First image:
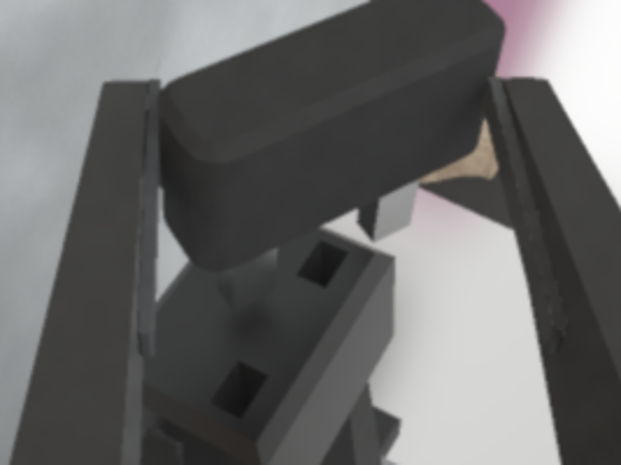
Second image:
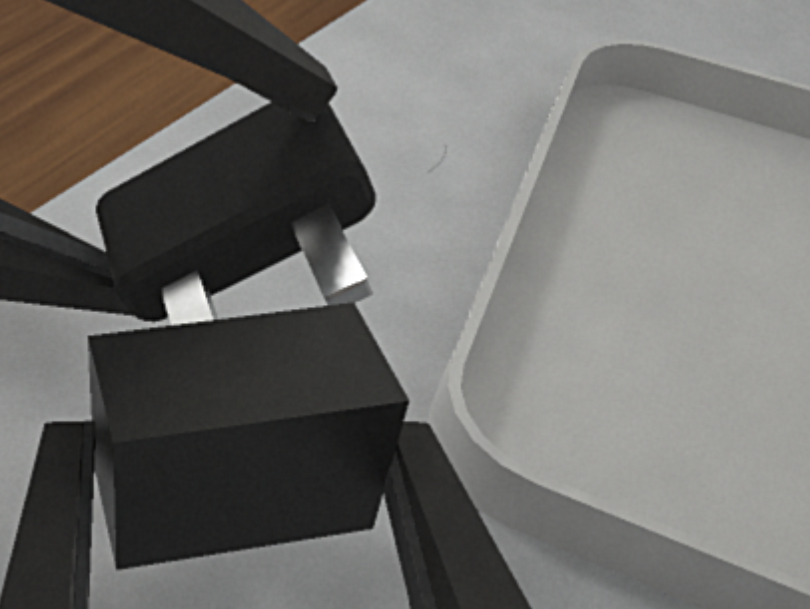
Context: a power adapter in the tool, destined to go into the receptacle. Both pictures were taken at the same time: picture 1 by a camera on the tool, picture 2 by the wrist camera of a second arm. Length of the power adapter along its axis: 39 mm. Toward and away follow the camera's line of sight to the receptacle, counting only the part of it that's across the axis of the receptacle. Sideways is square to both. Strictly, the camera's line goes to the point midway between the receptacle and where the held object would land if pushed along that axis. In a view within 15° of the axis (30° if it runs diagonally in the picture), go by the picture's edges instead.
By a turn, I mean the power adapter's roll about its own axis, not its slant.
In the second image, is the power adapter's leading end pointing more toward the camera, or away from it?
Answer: Toward

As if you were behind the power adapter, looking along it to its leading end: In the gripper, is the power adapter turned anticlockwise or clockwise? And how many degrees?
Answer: Anticlockwise, 28.7°

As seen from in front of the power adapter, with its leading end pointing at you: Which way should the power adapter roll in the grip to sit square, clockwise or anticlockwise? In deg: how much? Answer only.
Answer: Anticlockwise, 28.7°

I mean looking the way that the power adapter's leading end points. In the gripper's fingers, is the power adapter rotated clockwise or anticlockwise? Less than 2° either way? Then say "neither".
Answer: Anticlockwise
